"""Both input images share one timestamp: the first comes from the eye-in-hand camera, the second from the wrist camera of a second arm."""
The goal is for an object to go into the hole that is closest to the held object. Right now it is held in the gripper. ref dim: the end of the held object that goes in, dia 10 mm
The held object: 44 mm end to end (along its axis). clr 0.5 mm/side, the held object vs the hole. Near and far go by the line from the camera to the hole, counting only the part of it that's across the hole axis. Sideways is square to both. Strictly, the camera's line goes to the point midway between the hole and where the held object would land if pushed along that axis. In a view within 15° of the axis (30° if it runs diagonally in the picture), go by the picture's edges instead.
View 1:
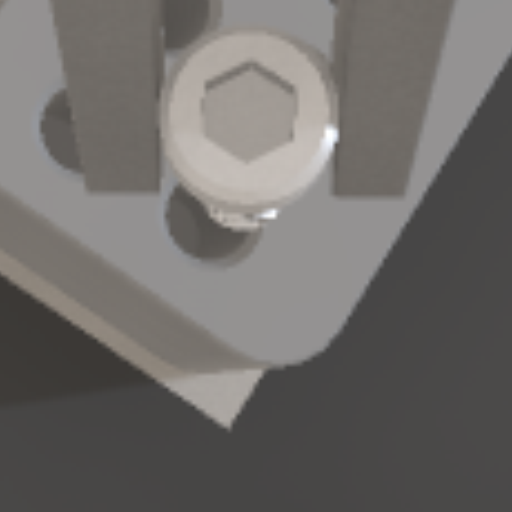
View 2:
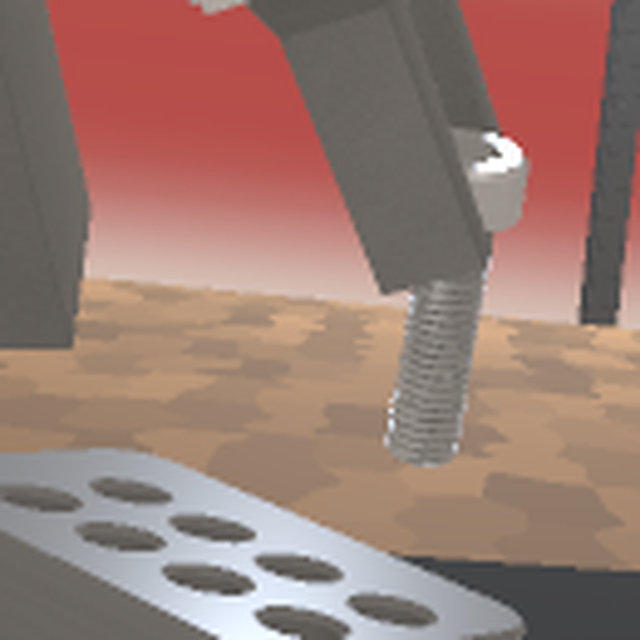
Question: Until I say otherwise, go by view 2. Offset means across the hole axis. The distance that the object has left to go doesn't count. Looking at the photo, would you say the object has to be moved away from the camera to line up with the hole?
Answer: Yes

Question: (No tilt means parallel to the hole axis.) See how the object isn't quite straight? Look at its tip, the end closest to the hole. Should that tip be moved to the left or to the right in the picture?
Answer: Left

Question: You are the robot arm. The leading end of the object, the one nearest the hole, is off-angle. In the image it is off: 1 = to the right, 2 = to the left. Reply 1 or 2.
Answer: 1

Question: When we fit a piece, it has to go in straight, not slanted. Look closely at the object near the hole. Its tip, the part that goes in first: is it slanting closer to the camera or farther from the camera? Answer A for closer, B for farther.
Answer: B

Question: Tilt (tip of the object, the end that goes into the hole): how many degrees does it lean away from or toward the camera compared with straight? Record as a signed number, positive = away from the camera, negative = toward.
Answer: 16.4°

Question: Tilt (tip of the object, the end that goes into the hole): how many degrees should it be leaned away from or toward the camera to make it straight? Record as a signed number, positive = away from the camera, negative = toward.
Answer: -16.4°
